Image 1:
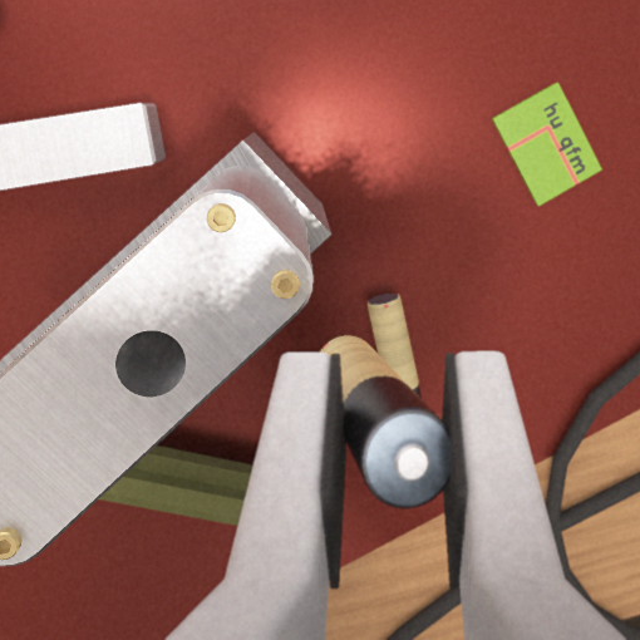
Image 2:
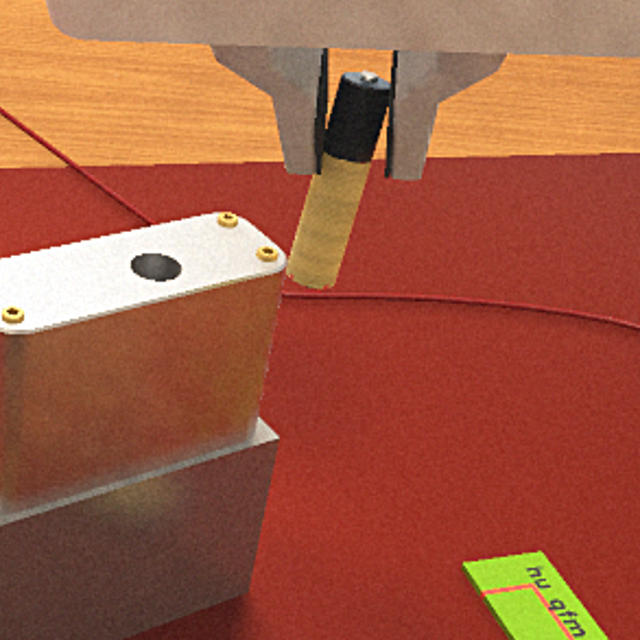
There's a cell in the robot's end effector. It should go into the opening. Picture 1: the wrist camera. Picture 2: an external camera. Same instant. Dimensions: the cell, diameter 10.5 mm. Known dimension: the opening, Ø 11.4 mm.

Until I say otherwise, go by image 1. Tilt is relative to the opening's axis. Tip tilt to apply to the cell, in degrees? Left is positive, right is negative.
-3°
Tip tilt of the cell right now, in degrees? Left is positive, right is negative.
+3°
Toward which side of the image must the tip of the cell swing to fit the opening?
Right
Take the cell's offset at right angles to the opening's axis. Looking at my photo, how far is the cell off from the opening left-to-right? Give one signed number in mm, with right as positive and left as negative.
+32 mm
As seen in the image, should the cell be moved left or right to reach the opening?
Left
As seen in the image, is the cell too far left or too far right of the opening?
Too far right
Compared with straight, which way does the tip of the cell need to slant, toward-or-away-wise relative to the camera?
Toward the camera
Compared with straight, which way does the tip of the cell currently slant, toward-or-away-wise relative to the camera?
Away from the camera
